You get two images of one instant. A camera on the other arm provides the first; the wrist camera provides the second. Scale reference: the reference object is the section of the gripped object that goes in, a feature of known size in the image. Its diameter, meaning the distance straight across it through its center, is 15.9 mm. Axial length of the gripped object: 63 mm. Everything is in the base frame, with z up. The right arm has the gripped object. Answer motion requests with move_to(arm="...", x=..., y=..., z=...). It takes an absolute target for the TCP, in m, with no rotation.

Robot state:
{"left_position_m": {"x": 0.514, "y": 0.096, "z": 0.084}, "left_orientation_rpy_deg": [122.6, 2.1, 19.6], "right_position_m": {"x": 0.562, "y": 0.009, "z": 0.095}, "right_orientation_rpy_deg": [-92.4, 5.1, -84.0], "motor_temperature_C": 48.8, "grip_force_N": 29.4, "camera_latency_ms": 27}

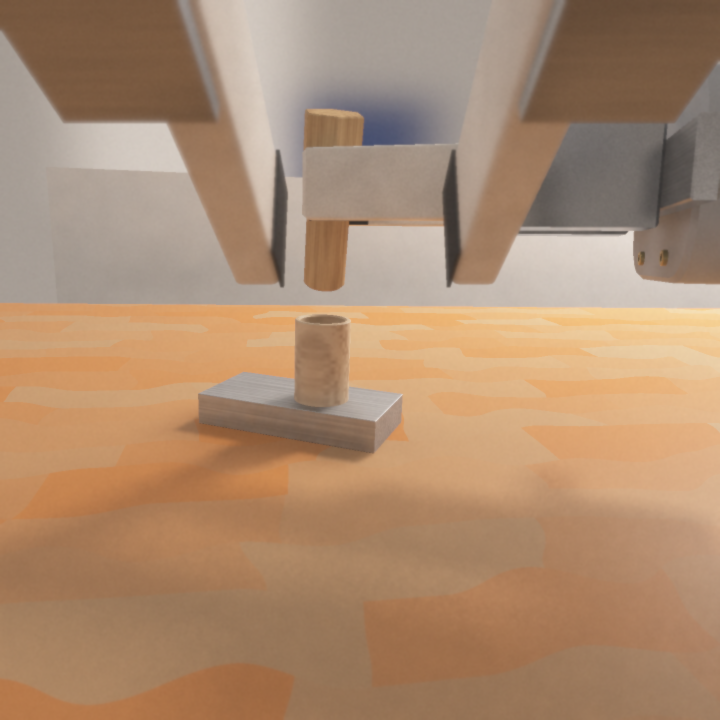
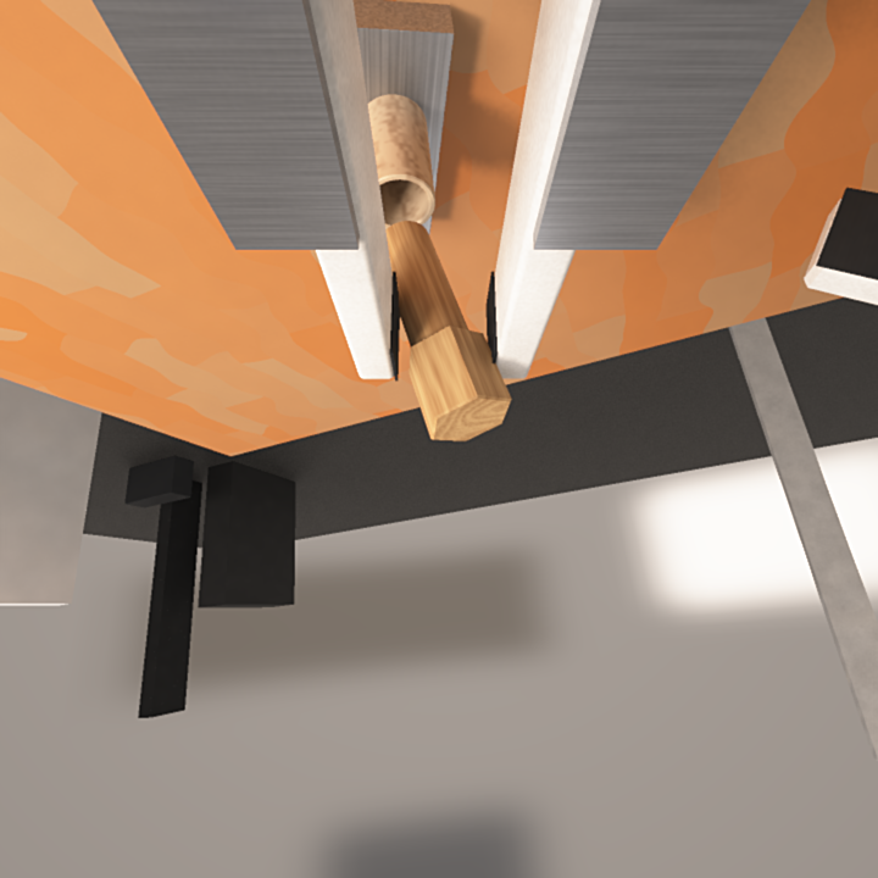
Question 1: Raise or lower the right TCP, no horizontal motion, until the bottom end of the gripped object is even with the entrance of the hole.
move_to(arm="right", x=0.562, y=0.009, z=0.082)
